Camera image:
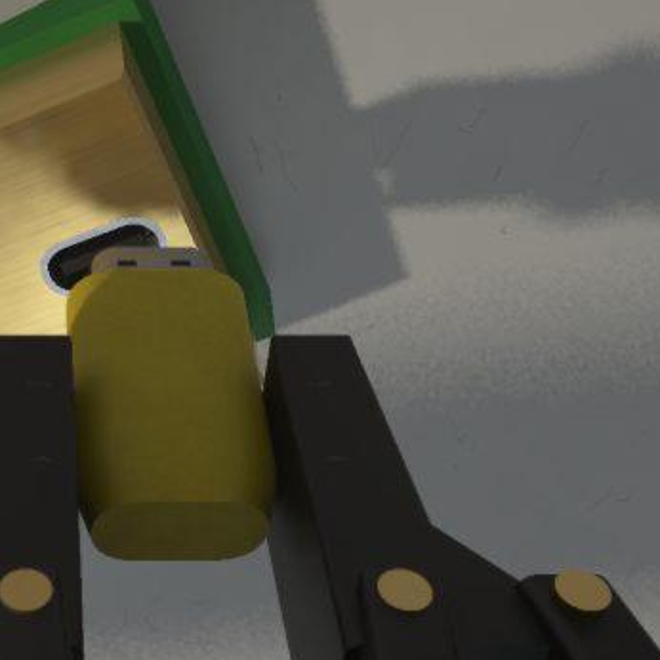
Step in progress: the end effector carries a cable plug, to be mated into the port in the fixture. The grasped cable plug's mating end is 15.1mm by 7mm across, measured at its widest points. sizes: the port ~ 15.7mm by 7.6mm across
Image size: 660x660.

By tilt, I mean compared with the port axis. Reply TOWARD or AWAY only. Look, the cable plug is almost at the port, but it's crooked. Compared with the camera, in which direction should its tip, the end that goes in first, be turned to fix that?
AWAY

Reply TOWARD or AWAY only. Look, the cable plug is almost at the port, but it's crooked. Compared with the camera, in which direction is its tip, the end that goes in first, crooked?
TOWARD

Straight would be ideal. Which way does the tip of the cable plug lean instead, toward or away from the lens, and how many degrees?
Toward the lens, 7°

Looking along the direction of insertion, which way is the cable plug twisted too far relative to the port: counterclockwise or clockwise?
clockwise

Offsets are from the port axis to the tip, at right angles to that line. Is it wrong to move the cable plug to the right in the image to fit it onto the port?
Yes

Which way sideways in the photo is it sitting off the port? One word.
right

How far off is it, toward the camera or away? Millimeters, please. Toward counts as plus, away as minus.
+3.6 mm

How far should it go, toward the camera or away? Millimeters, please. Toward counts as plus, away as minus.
-3.6 mm

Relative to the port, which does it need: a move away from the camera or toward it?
away
